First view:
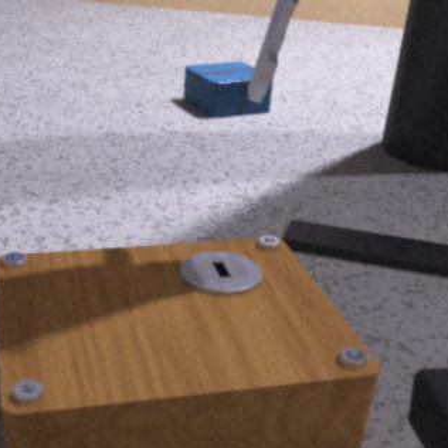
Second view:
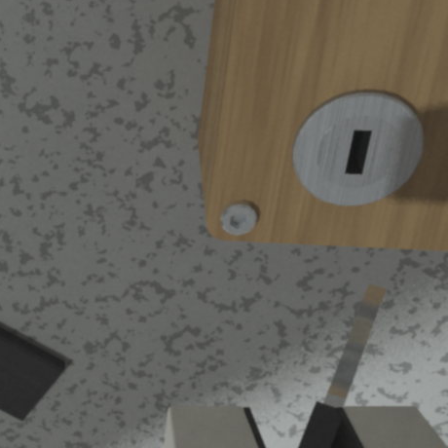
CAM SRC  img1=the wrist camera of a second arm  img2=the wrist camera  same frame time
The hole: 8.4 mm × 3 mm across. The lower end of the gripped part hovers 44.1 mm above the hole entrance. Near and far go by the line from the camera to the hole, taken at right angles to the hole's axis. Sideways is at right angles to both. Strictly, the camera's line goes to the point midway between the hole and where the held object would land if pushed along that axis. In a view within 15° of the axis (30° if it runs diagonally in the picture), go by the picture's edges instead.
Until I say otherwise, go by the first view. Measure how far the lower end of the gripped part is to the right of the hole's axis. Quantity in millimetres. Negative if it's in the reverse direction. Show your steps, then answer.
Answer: Tip at (254, 100), hole at (221, 269)
Gap along the axis ≈ 44.1 mm
Pushed straight in, it lands at (237, 268)
Its miss has a component of 15.7 px to the right
Scale that way ≈ 3.8 px/mm
Offset = 15.7 / 3.8 = 4.1 mm
So: +4.1
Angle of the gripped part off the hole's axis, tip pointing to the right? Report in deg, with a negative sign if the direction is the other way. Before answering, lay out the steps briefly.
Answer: Tip at (254, 100)
20 mm back along its center line: (284, 12)
If it were straight, that would be at (263, 6)
The difference has a component of 22.0 px to the right
At about 4.55 px/mm, that's 22.0 / 4.55 = 4.8 mm
Its back end leans asin(4.8 / 20) = 14° that way, so its tip points to the left
So: -14
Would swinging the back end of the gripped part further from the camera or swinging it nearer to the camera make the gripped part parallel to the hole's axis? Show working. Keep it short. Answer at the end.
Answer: If it were straight, the gripped part would be seen about 75° from end-on
It's seen about 97° from end-on
Its back end leans 97 - 75 = 22° further from the camera, so its tip points nearer to the camera
So: Nearer
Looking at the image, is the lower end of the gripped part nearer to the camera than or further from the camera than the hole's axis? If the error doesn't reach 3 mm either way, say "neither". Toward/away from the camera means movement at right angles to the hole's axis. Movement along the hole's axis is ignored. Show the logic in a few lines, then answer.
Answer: The first view: tip at (254, 100), hole at (221, 269)
The second view: tip at (376, 291), hole at (358, 152)
Let g be the gap along the axis, d the offset away from the first view's camera, and s the offset to the right in the first view
s ≈ 4.1 mm
In the first view it looks 39.5 mm out along the axis: 0.88 g + 0.47 d - 0.01 s = 39.5
In the second view it looks -3.9 mm across the axis (right is positive): -0.72 d - 0.7 s = -3.9
Solving: g = 44.2 mm, d = 1.4 mm
So: neither
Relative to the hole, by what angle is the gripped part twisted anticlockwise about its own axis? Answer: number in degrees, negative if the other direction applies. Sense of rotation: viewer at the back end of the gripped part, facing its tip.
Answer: -1
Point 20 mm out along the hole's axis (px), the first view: (227, 198)
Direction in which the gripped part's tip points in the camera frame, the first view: [-0.32, 0.93, 0.20]
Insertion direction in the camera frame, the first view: [-0.04, 0.83, 0.56]
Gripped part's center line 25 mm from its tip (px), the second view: (326, 425)
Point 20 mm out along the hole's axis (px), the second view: (378, 209)
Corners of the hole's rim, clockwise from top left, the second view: (353, 129), (372, 130), (362, 174), (344, 173)
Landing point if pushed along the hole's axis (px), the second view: (332, 151)
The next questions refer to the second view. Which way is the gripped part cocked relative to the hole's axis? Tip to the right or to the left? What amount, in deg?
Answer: Right, 26°
